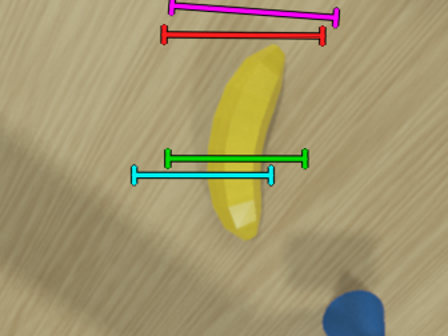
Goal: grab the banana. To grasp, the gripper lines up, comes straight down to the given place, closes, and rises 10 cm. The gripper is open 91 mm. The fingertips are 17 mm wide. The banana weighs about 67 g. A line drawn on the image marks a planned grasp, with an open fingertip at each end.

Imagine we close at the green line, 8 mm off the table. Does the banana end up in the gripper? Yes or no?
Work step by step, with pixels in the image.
Open fingertips: (167, 158) and (304, 158)
Way in: clear.
The fingers overlap it by 22 mm from their tips.
Width at the pads: 34 mm
Once gripped, the pads press on it head-on.
Weight: about 67 g
Center of mass: (241, 151), 5 mm horizontally from the middle of where it's gripped
The pads can hold that.
Answer: Yes
